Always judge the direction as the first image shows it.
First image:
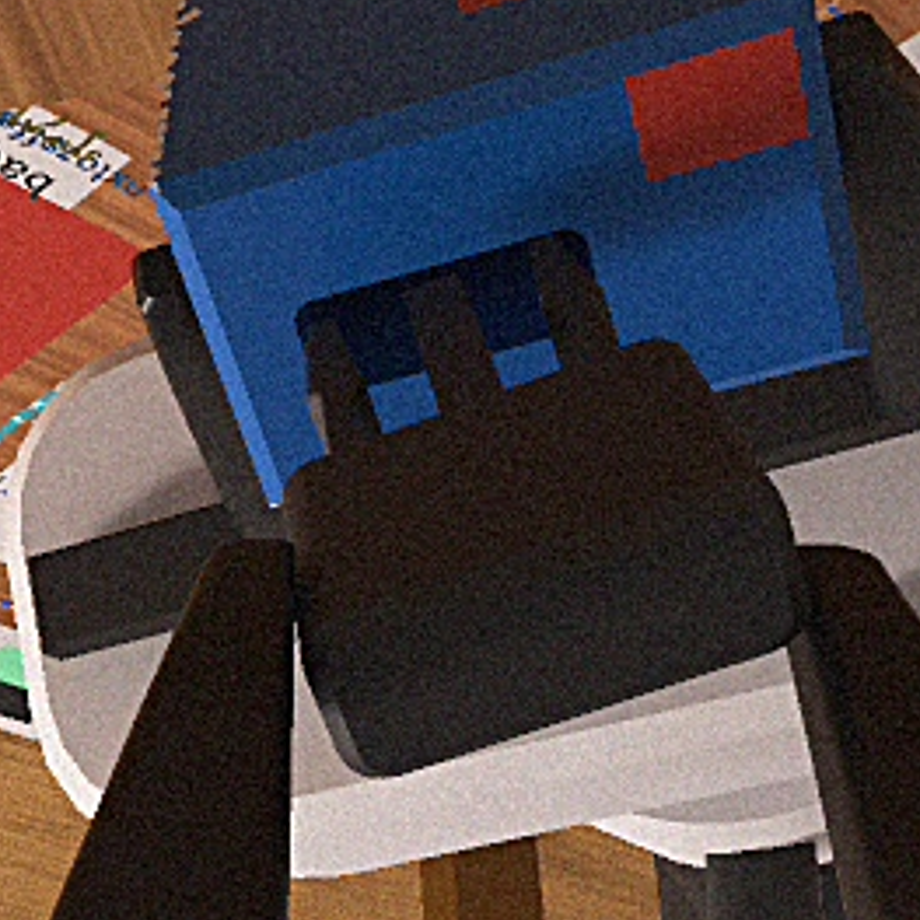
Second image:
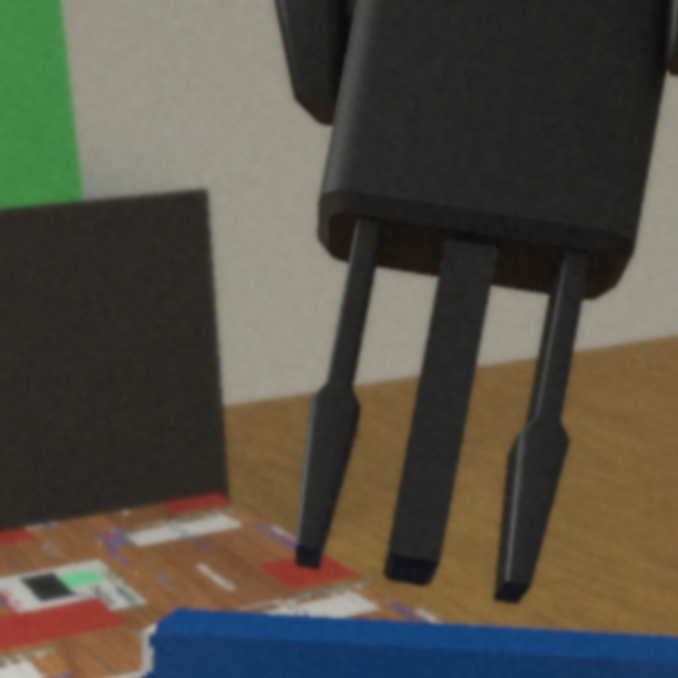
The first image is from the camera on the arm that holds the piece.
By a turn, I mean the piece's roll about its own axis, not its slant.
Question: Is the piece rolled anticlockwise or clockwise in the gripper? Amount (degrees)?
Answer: Anticlockwise, 21°
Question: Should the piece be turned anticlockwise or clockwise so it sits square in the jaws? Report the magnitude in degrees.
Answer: Clockwise, 21°
